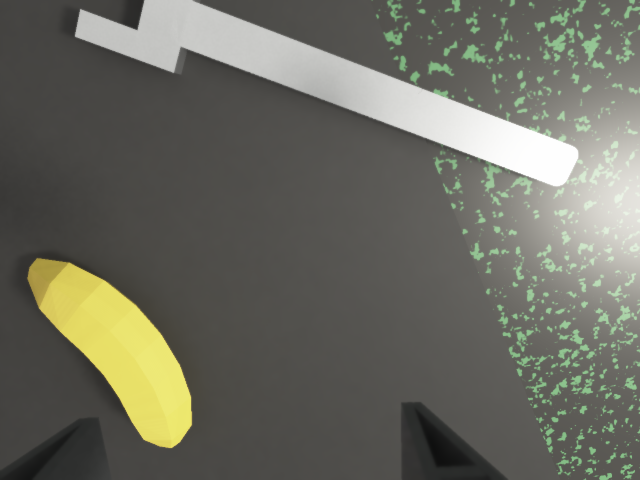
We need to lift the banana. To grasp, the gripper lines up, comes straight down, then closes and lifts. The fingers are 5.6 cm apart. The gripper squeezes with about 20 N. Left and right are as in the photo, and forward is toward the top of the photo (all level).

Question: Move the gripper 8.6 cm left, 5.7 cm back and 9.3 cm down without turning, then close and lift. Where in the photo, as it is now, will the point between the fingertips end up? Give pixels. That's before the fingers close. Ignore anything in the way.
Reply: (82, 406)

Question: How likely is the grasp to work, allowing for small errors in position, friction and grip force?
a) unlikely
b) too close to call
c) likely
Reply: a
